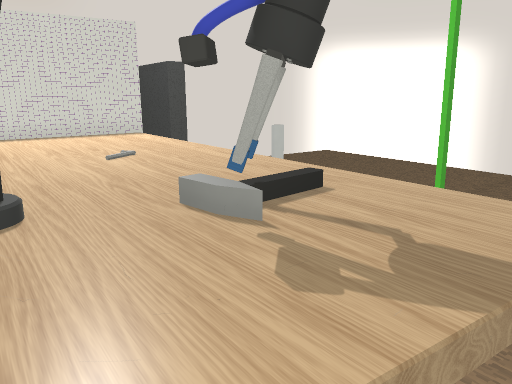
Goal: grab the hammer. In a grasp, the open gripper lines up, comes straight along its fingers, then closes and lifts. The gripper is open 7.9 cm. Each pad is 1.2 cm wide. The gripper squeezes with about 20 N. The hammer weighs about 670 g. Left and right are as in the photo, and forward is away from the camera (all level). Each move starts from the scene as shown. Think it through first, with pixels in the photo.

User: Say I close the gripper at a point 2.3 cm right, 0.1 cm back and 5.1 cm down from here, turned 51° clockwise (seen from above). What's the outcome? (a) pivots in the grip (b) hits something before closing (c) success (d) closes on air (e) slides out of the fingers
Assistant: Open fingertips: [231, 215] and [292, 204]
Their height above the table: -0.2 cm
Way in: a finger hits the hammer at [237, 188].
Answer: b

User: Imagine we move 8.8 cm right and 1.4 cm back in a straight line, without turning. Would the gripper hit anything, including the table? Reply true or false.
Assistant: Path of the gripper's tip: [240, 162] to [327, 164]
Height above the table: 4.8 cm to 4.8 cm
Nothing is in the way.
Answer: false

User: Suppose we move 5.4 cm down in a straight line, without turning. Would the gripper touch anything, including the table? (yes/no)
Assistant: Path of the gripper's tip: [240, 162] to [241, 213]
Height above the table: 4.8 cm to -0.6 cm
After 2.5 cm, a finger hits the hammer at [252, 179].
Answer: yes

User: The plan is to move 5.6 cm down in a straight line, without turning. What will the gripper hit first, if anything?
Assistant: Path of the gripper's tip: [240, 162] to [241, 214]
Height above the table: 4.8 cm to -0.8 cm
After 2.5 cm, a finger hits the hammer at [252, 179].
Answer: The hammer
